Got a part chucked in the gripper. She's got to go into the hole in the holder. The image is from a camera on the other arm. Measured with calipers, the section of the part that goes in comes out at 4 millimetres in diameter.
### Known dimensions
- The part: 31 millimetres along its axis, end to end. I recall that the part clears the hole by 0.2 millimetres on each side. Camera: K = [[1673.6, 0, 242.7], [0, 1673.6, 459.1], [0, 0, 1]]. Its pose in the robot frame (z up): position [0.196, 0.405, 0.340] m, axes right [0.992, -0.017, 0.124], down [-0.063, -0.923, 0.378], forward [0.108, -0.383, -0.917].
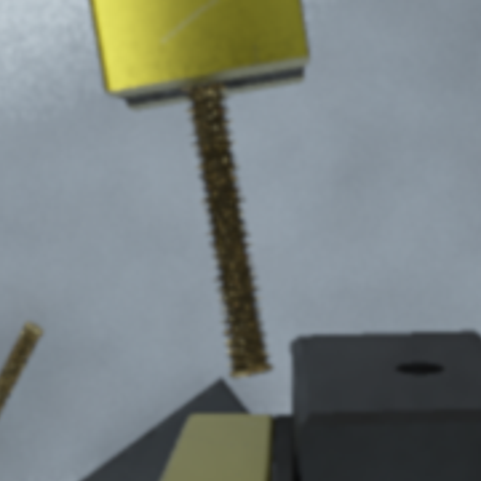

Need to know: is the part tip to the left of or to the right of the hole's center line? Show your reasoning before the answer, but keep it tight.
Tip at (251, 373), hole at (419, 368)
Gap along the axis ≈ 1.8 mm
Pushed straight in, it lands at (252, 394)
Its miss has a component of 168.0 px to the left
Scale that way ≈ 11.46 px/mm
Offset = 168.0 / 11.46 = 14.7 mm
Final answer: left

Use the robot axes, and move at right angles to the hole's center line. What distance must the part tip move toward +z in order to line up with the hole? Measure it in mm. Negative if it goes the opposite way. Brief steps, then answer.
Move to the right ≈ 14.7 mm, along [0.98, 0.01, 0.17]
Move further from the camera ≈ 7.7 mm, along [0.17, -0.08, -0.98]
z: 14.7 × 0.17 + 7.7 × -0.98 = -5.0 mm
Final answer: -5.0

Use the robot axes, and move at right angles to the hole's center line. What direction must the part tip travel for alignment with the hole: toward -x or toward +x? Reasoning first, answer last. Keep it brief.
Move to the right ≈ 14.7 mm, along [0.98, 0.01, 0.17]
Move further from the camera ≈ 7.7 mm, along [0.17, -0.08, -0.98]
x: 14.7 × 0.98 + 7.7 × 0.17 = 15.7 mm
Final answer: +x

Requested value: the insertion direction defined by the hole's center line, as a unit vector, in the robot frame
[0.00, -1.00, 0.08]

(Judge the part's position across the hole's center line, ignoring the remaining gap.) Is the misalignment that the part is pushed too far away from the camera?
No

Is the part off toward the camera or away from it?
toward

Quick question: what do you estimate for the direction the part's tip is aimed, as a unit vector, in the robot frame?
[0.12, -0.96, 0.25]

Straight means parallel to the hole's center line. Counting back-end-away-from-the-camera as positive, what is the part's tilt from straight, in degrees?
9 degrees

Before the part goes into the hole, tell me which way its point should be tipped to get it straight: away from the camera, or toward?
Away

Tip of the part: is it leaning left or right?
Right.

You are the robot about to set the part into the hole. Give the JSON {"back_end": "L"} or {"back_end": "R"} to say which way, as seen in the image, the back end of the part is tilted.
{"back_end": "L"}

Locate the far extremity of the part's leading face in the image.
(253, 371)

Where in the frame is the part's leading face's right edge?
(274, 370)

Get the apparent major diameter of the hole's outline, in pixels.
50 px

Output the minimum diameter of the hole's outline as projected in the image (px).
13 px

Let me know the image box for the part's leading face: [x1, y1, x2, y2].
[229, 369, 273, 378]

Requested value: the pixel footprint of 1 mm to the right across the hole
11.2

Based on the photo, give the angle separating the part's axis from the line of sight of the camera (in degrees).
84°

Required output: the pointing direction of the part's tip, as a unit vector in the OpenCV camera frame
[0.16, 0.98, 0.15]

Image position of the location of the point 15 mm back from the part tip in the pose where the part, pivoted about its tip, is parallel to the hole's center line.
(246, 197)

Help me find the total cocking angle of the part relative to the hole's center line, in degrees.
12°
